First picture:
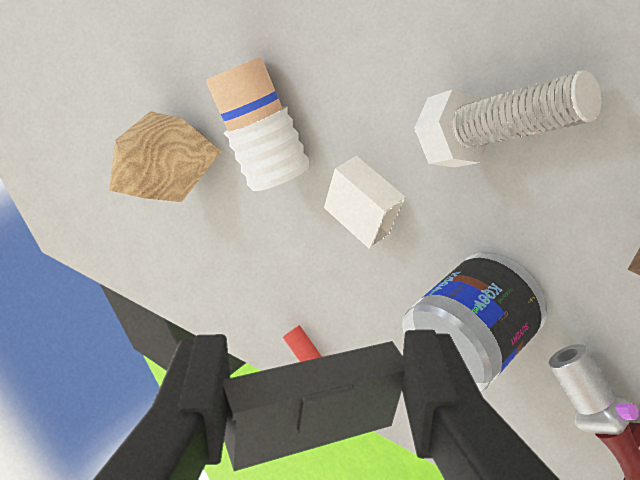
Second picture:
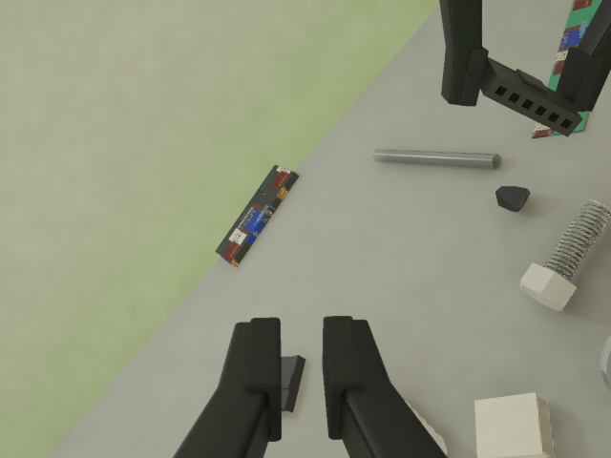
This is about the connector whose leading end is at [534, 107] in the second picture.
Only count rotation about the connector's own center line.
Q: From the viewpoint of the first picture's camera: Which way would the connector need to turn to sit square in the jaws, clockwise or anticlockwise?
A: clockwise
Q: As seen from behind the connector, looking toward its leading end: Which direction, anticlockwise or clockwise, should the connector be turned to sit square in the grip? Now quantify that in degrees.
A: clockwise, 20°
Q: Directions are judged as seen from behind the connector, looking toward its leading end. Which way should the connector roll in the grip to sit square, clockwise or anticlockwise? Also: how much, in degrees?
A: clockwise, 20°
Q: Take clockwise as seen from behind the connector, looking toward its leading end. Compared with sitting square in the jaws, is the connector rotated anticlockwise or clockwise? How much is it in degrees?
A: anticlockwise, 20°
